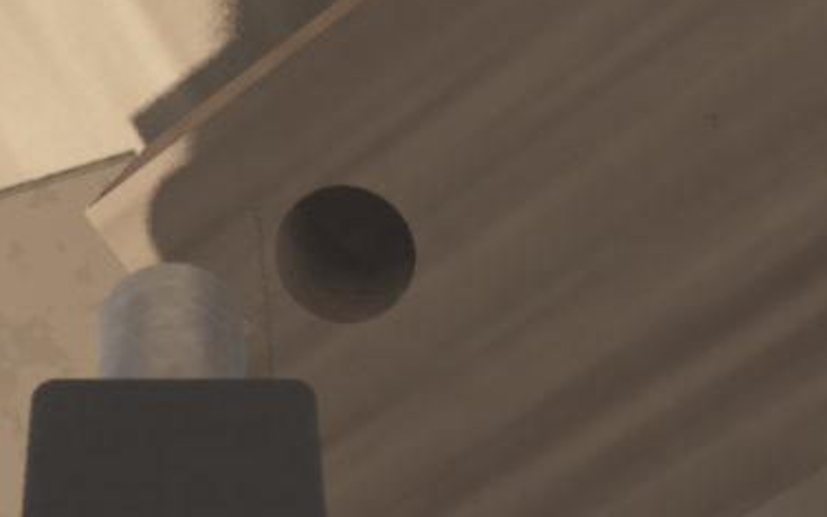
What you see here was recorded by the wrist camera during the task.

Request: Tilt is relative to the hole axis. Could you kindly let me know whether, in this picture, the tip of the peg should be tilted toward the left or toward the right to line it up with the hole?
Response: The tip should be tilted toward the right.

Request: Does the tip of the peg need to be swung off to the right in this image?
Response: Yes.

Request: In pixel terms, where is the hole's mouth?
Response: (344, 255)

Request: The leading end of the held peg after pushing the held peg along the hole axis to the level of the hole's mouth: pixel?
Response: (226, 251)

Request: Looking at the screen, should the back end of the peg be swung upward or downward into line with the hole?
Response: upward

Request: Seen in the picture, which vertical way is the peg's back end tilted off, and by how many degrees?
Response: Down, 12°

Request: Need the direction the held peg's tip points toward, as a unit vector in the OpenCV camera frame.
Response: [0.00, -0.62, 0.79]

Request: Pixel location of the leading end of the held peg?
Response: (171, 327)

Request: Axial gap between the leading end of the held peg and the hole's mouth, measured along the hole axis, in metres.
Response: 0.0153 m

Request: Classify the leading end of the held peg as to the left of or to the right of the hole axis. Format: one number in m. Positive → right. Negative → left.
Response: -0.0076

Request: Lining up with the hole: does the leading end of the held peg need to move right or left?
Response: right
